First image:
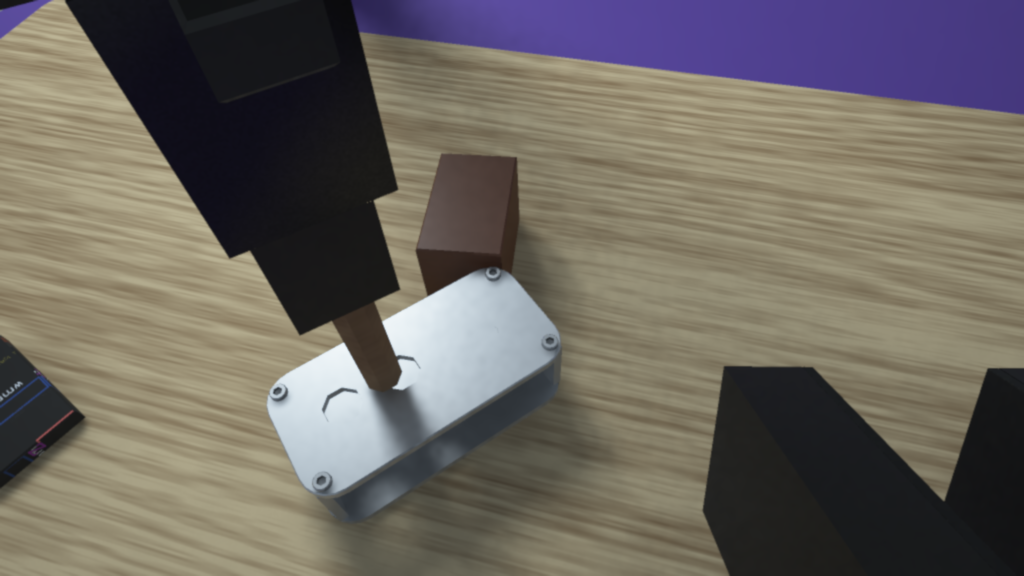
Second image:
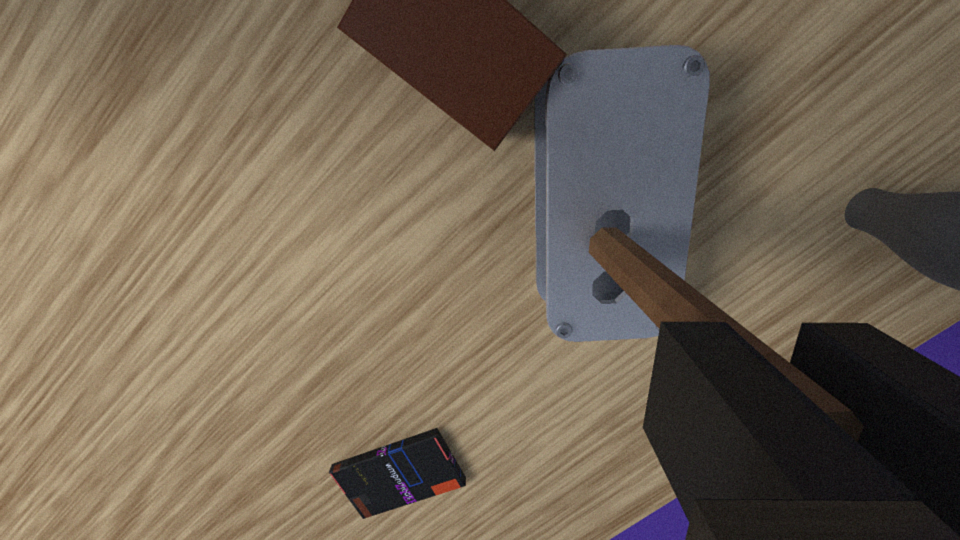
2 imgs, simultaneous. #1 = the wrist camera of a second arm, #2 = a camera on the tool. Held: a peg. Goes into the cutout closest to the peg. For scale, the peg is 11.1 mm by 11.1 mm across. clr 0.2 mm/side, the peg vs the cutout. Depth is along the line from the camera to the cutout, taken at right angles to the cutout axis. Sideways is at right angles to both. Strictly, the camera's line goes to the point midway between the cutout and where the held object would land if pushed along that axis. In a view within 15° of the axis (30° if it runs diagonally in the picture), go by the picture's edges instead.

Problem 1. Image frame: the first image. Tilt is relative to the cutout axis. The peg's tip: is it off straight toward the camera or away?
Away, by 5°.

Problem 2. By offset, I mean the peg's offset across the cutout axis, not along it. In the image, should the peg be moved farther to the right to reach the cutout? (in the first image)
Yes

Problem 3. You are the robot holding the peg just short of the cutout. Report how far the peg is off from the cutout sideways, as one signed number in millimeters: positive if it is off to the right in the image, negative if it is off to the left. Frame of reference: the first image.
-5.2 mm
